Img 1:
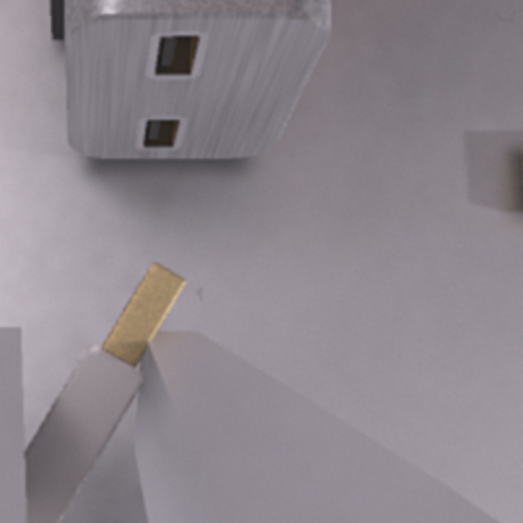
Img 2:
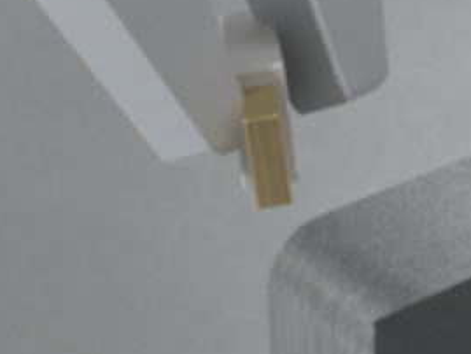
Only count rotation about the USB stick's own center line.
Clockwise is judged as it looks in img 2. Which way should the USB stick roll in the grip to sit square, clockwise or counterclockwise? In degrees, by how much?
3° counterclockwise
